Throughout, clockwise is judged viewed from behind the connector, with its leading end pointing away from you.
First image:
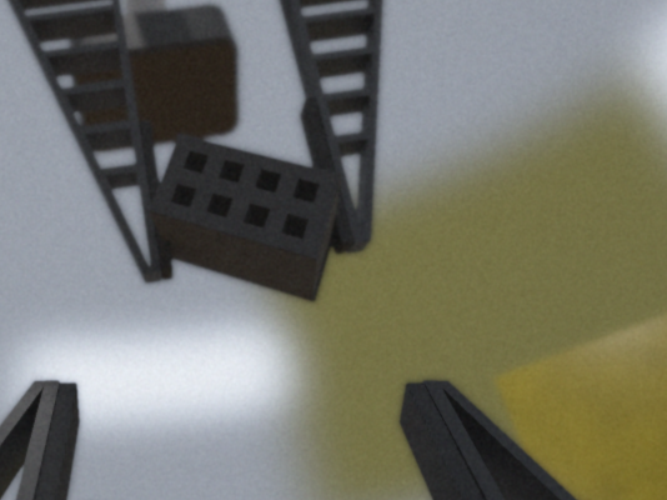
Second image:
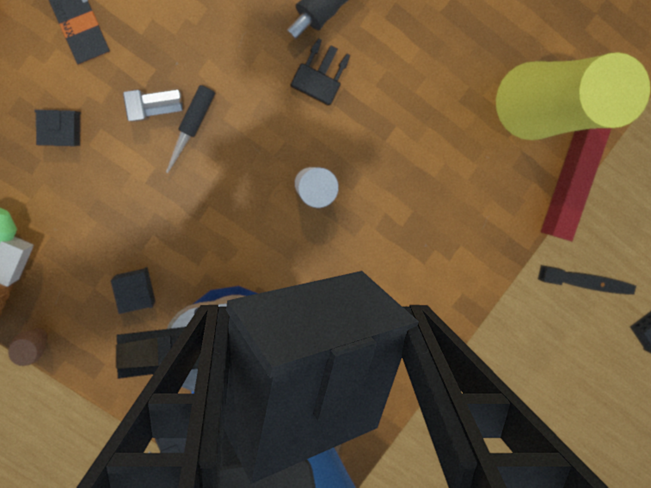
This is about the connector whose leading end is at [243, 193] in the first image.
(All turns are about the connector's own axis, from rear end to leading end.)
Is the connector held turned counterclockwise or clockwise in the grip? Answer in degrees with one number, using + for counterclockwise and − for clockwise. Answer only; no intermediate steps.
28.4
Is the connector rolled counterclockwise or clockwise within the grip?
Counterclockwise
